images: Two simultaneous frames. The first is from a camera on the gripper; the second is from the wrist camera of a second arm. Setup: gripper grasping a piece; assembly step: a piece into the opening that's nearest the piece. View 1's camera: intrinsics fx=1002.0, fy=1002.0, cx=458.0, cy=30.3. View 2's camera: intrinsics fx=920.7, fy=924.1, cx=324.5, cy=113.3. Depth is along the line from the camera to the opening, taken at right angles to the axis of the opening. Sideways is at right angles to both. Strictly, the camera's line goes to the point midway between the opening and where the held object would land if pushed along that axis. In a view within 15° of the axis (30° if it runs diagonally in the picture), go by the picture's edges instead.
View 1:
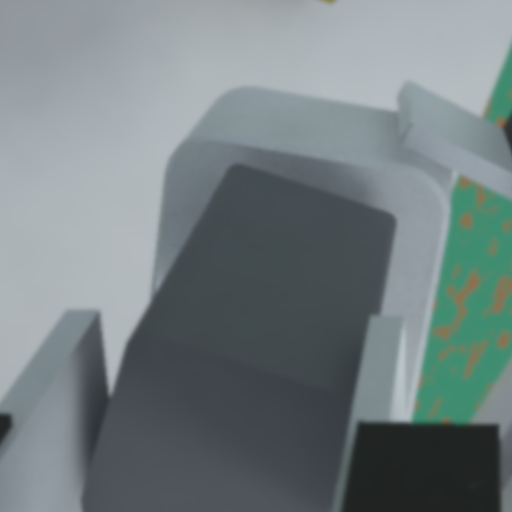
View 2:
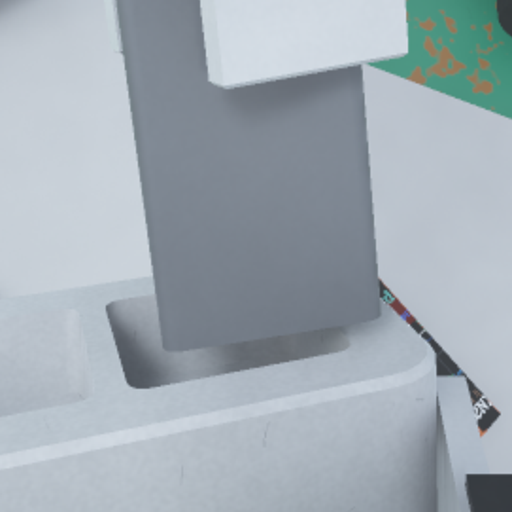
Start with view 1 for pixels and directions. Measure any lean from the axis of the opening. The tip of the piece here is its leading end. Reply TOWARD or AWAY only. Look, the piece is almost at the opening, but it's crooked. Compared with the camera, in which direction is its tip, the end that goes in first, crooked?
TOWARD
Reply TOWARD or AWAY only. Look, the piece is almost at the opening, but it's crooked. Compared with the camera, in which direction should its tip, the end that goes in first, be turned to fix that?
AWAY
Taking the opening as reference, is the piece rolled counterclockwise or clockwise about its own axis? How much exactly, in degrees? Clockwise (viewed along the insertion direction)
clockwise, 9°
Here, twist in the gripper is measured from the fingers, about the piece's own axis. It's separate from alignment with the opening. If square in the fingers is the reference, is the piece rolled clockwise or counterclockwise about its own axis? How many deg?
clockwise, 19°
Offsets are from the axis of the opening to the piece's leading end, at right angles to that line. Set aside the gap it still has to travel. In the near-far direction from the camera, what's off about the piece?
It's too near the camera.
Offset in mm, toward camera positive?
6 mm
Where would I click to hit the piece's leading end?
x=290, y=263
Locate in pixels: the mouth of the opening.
x=290, y=288
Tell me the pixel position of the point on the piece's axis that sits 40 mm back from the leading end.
x=225, y=441
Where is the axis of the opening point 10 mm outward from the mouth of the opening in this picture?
x=278, y=321
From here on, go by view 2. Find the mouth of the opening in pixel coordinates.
x=221, y=323
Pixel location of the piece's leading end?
x=263, y=292
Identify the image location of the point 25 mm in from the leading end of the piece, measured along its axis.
x=243, y=109
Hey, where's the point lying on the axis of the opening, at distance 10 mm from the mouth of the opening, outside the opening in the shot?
x=216, y=251
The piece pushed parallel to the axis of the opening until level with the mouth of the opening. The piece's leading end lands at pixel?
x=264, y=315
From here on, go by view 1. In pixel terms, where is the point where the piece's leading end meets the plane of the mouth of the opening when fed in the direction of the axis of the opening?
x=294, y=253
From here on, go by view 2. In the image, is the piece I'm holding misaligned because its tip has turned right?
Yes
